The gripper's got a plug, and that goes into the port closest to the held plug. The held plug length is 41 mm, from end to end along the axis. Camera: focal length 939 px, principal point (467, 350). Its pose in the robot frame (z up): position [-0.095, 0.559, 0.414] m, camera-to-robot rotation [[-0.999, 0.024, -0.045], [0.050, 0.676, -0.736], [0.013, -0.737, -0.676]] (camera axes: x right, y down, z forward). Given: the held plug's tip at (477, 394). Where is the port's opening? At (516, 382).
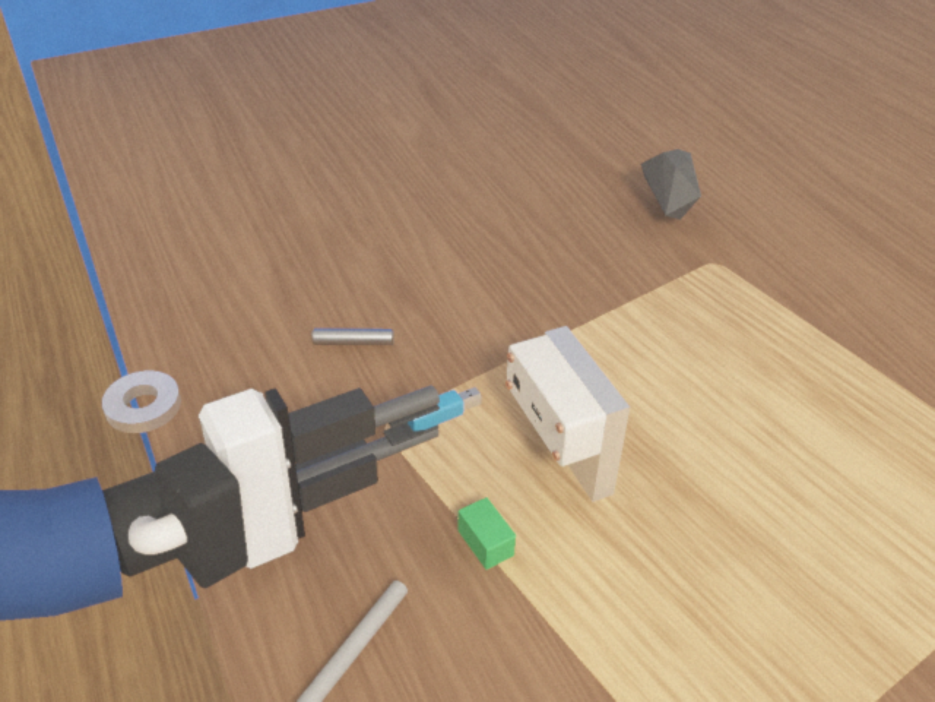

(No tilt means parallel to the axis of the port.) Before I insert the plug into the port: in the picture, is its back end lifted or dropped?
Dropped

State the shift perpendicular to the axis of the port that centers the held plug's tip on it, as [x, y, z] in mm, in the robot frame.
[0.2, -0.6, -0.1]

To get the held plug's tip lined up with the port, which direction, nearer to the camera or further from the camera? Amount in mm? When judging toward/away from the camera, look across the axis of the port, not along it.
Can't tell exactly from this view: somewhere between 7.0 mm nearer and 3.0 mm further. I'd look again from closer, or from another side.

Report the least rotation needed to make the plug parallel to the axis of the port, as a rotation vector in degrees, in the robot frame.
[0, 1, -6]

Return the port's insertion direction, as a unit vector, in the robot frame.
[-0.93, -0.36, 0.00]

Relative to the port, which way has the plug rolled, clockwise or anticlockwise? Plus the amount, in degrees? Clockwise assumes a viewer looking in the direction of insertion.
Can't tell exactly from this view: somewhere between 6° clockwise and 41° anticlockwise. I'd look again from closer, or from another side.

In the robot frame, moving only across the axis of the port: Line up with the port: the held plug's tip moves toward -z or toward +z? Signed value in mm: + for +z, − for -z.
-0.1

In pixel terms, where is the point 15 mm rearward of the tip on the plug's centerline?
(453, 403)

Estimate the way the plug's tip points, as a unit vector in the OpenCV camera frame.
[0.87, -0.31, 0.39]

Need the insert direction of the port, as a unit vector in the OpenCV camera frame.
[0.92, -0.26, 0.30]

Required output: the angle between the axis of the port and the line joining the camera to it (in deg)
70

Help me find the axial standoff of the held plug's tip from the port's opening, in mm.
23.7

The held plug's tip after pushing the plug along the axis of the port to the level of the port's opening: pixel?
(517, 382)
